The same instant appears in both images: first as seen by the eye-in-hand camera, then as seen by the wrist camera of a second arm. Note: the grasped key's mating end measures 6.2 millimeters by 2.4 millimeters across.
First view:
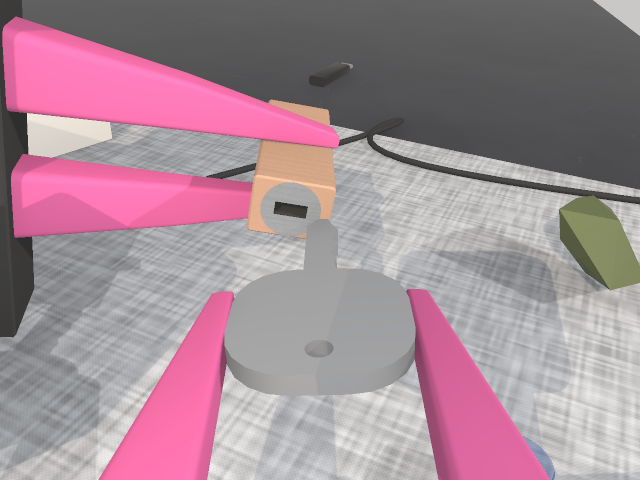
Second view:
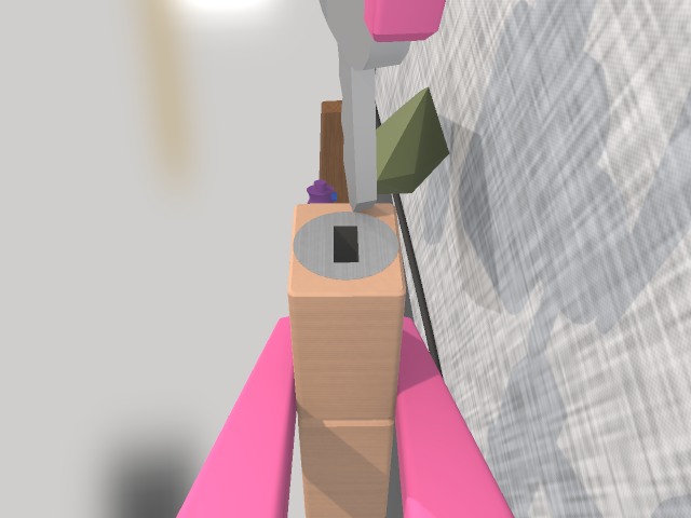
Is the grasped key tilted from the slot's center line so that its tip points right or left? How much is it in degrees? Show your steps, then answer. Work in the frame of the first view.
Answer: Tip at (323, 224)
30 mm back along its center line: (320, 305)
If it were straight, that would be at (326, 314)
The difference has a component of 6.2 px left
At about 6.26 px/mm, that's 6.2 / 6.26 = 1.0 mm
Its tail end leans asin(1.0 / 30) = 2° that way, so its tip points right
=> Right, 2°
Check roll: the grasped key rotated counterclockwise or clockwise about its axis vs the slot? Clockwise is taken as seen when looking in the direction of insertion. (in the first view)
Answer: Counterclockwise
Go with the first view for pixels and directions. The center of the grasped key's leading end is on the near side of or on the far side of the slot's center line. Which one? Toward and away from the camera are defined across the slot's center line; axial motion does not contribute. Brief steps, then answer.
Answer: The first view: tip at (323, 224), slot at (290, 210)
The second view: tip at (360, 205), slot at (345, 243)
Let g be the gap along the axis, d the offset away from the first view's camera, and s the offset to the right in the first view
s ≈ 6.6 mm
In the first view it looks 2.5 mm out along the axis: 0.46 g + 0.89 d - 0.05 s = 2.5
In the second view it looks 4.7 mm out along the axis: 0.77 g + 0.12 d + 0.63 s = 4.7
Solving: g = 0.2 mm, d = 3.1 mm
=> Far side
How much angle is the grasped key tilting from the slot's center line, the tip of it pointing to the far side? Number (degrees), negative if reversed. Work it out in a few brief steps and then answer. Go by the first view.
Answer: If it were straight, the grasped key would be seen about 29° from end-on
It's seen about 26° from end-on
Its tail end leans 29 - 26 = 3° to the near side, so its tip points to the far side
=> 3
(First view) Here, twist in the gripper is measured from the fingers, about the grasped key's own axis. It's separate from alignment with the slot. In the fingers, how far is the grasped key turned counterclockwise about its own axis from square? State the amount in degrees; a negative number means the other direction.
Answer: 2
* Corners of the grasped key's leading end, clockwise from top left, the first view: (318, 219), (327, 218), (327, 229), (318, 229)
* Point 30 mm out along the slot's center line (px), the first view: (285, 297)
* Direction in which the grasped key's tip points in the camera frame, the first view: [0.02, -0.45, 0.89]
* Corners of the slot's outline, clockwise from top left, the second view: (333, 226), (357, 225), (359, 262), (333, 262)
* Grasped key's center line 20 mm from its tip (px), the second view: (354, 52)
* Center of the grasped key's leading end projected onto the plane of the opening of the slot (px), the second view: (360, 207)
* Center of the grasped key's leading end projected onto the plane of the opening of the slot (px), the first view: (323, 223)
